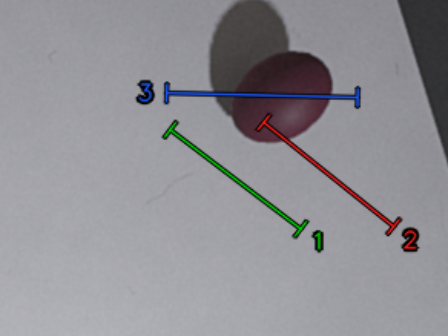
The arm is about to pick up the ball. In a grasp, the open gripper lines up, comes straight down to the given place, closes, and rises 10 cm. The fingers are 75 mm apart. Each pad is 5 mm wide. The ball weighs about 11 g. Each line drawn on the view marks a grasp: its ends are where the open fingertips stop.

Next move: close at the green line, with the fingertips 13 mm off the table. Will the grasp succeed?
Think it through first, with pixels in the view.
Open fingertips: [170, 129] and [300, 228]
Way in: clear.
Between the pads: nothing. They close 12 mm to the side of it.
Answer: No
